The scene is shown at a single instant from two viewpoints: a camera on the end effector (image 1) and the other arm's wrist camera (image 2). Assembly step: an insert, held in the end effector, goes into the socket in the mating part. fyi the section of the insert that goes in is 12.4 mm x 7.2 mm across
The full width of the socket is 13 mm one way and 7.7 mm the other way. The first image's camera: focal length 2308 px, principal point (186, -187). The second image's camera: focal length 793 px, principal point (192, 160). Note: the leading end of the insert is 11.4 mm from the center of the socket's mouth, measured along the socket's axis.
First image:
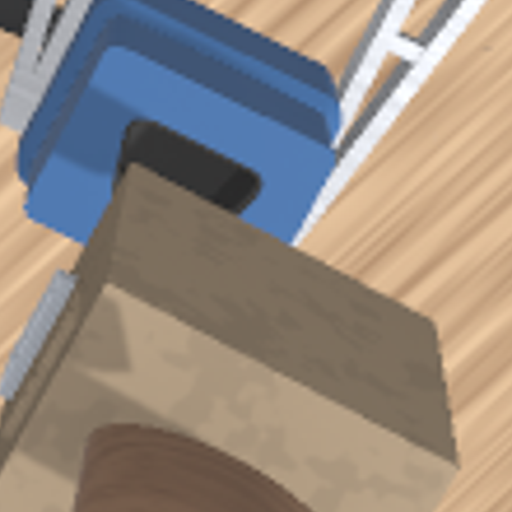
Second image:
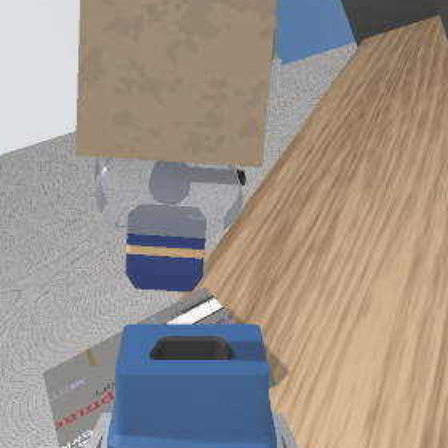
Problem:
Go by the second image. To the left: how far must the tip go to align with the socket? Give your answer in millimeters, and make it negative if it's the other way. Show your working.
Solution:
Tip at (163, 284), socket at (192, 347)
Gap along the axis ≈ 11.4 mm
Pushed straight in, it lands at (164, 348)
Its miss has a component of 27.5 px to the left
Scale that way ≈ 5.97 px/mm
Offset = 27.5 / 5.97 = 4.6 mm
Answer: -4.6

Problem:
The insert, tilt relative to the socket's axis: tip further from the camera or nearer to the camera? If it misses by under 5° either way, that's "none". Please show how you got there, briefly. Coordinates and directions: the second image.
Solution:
If it were straight, the insert would be seen about 69° from end-on
It's seen about 68° from end-on
Its tail end leans 69 - 68 = 1° nearer to the camera, so its tip points further from the camera
Answer: none

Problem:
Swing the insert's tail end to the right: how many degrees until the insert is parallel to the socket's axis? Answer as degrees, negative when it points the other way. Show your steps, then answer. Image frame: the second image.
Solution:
Tip at (163, 284)
30 mm back along its center line: (174, 103)
If it were straight, that would be at (162, 103)
The difference has a component of 11.8 px to the right
At about 6.41 px/mm, that's 11.8 / 6.41 = 1.8 mm
Its tail end leans asin(1.8 / 30) = 3° that way, so its tip points to the left
Answer: -3
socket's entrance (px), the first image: (180, 184)
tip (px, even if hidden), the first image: (228, 248)
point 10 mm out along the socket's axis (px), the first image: (181, 223)
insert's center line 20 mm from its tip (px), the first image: (222, 335)
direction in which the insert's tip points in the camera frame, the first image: [0.04, -0.17, 0.99]
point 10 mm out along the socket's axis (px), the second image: (192, 291)
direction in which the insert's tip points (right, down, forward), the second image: [-0.06, 0.97, 0.22]
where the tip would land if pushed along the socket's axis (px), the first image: (224, 203)
